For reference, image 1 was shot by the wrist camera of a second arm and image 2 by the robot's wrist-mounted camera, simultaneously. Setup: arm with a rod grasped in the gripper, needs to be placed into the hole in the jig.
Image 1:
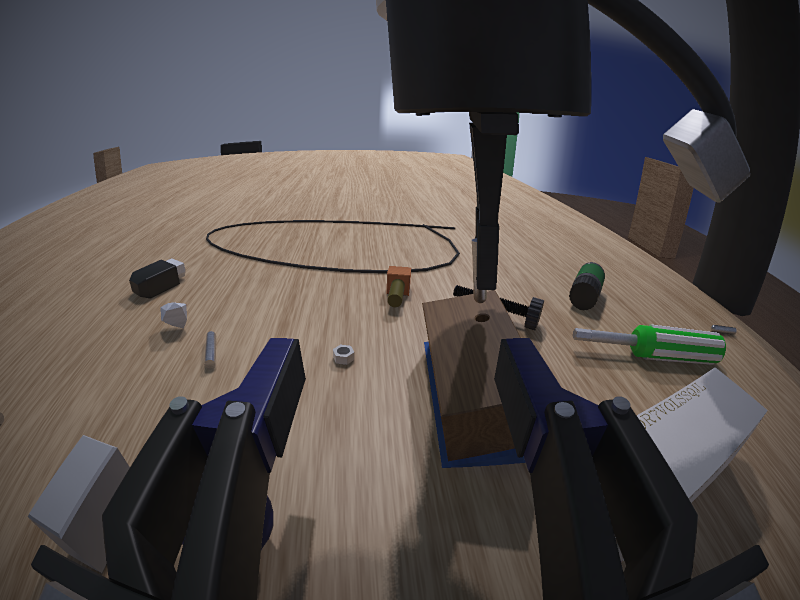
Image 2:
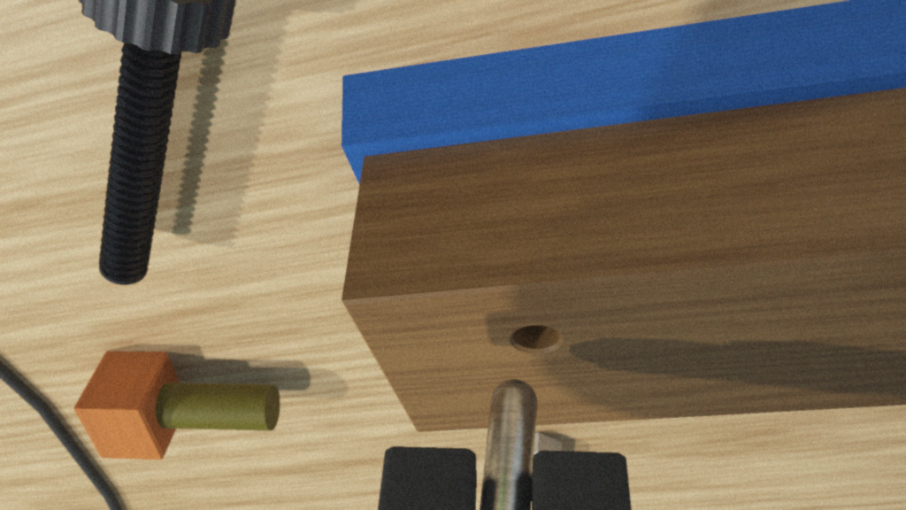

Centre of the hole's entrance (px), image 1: (482, 317)
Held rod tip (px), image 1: (480, 302)
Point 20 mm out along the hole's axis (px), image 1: (478, 278)
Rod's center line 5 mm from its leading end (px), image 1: (480, 292)
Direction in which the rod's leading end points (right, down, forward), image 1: [0.11, 0.90, 0.43]
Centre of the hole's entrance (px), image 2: (536, 339)
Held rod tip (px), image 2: (515, 382)
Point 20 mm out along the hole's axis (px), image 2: (538, 483)
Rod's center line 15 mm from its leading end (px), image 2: (506, 491)
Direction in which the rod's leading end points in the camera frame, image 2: [0.12, -0.75, 0.65]
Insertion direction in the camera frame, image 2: [0.05, -0.79, 0.61]
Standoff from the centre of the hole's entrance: 6.4 mm
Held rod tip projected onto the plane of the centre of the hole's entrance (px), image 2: (515, 340)
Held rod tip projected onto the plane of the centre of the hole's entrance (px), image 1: (481, 314)
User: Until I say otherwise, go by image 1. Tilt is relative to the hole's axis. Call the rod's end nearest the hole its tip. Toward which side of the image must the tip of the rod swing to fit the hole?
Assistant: Right
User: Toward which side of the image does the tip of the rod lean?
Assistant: Left
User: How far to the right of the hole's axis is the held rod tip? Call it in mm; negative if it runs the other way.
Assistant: -0.2
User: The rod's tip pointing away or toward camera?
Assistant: toward
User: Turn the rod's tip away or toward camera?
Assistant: away
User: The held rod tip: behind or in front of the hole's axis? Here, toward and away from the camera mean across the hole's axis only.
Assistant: Behind
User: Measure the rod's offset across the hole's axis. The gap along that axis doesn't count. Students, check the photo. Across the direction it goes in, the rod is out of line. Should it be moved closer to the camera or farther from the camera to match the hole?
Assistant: Closer
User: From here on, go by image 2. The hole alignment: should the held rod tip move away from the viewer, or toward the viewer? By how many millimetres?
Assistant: Toward, 0.2 mm
